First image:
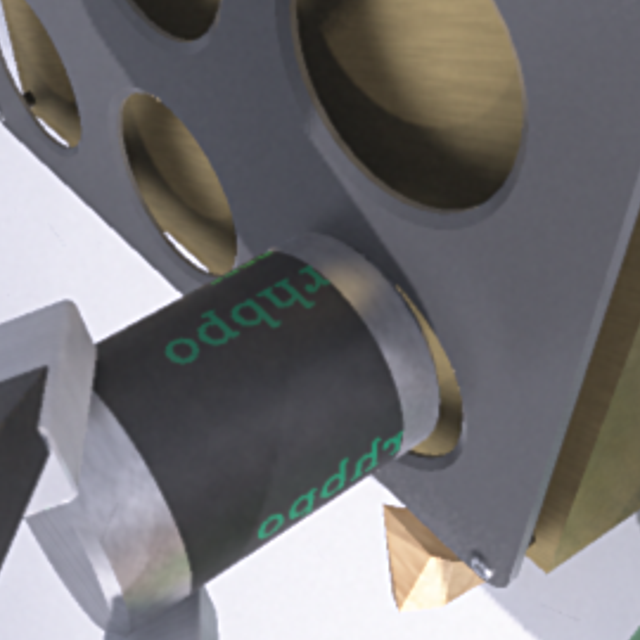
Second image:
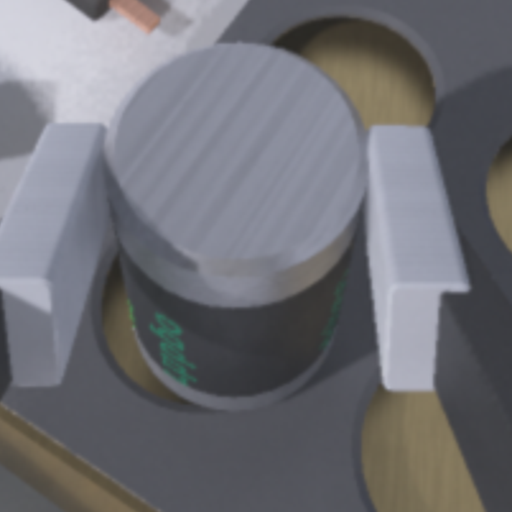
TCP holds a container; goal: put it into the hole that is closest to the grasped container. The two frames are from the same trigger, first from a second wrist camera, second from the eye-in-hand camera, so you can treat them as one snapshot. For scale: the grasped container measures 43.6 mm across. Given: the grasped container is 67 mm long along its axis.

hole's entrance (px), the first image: (365, 356)
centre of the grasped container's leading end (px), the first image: (359, 335)
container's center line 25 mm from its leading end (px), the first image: (251, 400)
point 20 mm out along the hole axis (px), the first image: (283, 410)
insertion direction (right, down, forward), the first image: [0.82, -0.48, 0.32]
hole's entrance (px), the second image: (206, 293)
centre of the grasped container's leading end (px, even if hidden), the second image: (235, 307)
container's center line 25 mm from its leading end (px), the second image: (236, 256)
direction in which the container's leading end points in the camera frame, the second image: [-0.04, 0.64, 0.77]
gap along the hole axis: 1.8 mm
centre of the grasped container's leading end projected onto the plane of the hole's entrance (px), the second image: (236, 310)
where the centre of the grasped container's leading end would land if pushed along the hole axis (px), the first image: (367, 330)
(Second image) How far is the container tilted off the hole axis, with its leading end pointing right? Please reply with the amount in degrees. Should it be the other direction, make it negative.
-2
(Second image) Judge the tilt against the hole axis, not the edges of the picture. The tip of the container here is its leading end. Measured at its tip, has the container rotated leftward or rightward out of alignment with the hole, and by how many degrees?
Leftward, 2°
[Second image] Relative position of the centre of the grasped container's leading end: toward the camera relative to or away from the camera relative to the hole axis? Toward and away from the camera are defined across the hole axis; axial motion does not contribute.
toward
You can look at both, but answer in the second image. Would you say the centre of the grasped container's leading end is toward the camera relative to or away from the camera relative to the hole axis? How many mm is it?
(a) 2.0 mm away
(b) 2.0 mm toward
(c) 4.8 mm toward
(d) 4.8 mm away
c
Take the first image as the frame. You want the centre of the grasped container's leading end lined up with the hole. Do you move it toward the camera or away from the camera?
away
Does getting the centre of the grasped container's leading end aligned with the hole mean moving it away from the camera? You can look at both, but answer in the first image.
yes
